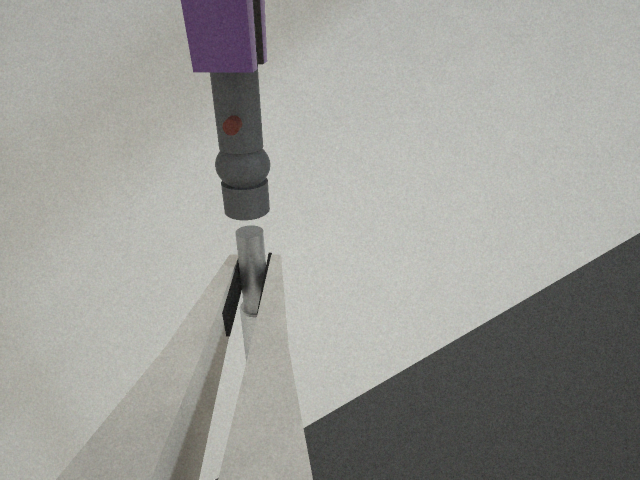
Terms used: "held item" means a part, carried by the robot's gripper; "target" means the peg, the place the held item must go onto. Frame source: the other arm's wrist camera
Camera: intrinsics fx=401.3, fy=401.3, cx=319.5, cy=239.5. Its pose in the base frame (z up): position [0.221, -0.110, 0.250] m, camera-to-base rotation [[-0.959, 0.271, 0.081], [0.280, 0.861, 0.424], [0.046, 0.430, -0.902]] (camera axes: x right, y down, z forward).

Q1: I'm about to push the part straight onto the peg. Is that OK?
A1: Yes. It's lined up and straight, so push it straight on.
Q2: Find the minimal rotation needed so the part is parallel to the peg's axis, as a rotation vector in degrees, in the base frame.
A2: [0, 0, 0]
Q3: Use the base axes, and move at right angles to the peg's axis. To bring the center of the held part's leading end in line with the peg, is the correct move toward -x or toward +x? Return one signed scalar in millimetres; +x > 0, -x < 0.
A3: 0
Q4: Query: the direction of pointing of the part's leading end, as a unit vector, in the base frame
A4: [0.28, 0.96, -0.06]
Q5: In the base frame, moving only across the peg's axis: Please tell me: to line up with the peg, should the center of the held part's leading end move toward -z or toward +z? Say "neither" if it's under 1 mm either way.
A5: neither
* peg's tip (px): (249, 231)
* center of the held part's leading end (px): (247, 211)
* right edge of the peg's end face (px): (263, 230)
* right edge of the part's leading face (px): (269, 209)
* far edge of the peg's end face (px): (248, 225)
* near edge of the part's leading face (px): (248, 220)
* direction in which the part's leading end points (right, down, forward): [0.00, 0.88, 0.48]
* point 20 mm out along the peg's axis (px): (244, 179)
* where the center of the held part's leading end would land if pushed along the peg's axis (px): (249, 231)
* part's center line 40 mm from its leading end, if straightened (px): (236, 93)
